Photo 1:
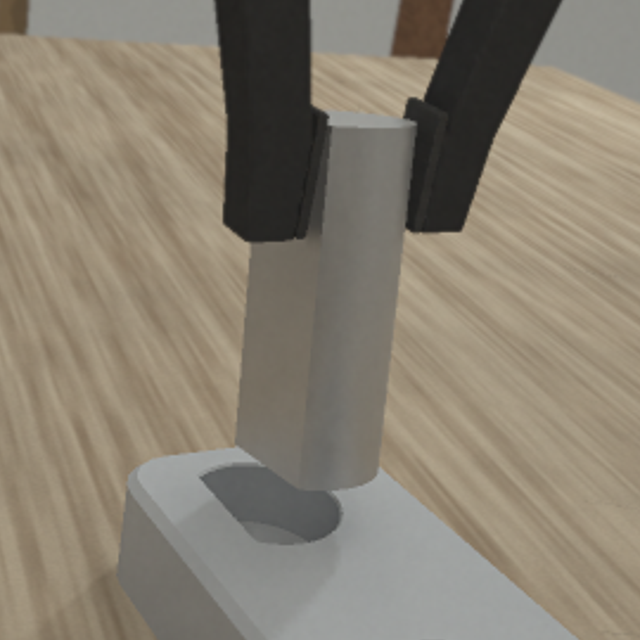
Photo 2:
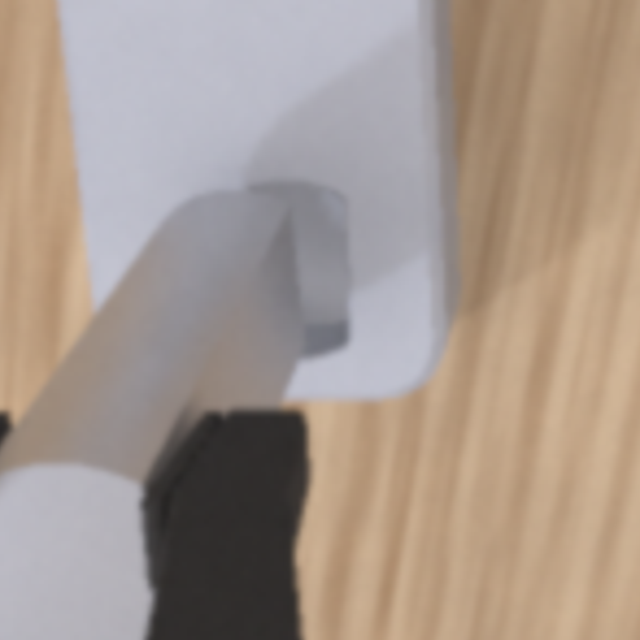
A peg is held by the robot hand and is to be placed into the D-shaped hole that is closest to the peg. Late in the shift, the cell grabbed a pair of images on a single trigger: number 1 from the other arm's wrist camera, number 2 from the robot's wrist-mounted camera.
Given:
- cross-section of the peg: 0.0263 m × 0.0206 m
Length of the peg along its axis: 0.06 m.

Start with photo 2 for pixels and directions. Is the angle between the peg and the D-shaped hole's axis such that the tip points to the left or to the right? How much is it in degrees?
0.6 degrees right
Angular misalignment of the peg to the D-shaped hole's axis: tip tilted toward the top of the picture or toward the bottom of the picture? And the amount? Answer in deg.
8.2 degrees up
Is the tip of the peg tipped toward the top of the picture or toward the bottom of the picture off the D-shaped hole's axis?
up
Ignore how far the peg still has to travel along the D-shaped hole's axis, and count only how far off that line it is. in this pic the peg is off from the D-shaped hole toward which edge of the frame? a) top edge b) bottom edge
a
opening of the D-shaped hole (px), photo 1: [265, 501]
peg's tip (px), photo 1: [302, 461]
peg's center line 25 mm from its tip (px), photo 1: [315, 323]
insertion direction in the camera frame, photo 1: [-0.10, 0.92, 0.38]
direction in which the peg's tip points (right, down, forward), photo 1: [-0.05, 0.97, 0.25]
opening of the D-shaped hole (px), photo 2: [292, 271]
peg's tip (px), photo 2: [243, 276]
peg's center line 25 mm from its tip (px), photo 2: [188, 377]
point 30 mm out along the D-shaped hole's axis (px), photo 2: [235, 357]
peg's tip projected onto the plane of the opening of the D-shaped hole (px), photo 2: [260, 254]
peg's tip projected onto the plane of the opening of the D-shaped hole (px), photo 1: [294, 505]
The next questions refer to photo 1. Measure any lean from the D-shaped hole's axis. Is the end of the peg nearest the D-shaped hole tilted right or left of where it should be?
right
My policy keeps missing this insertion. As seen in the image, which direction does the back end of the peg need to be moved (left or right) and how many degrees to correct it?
Right, 4.1 degrees
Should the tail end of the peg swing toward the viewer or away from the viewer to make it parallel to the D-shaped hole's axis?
toward
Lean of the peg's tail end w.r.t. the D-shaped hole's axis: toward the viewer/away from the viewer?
away
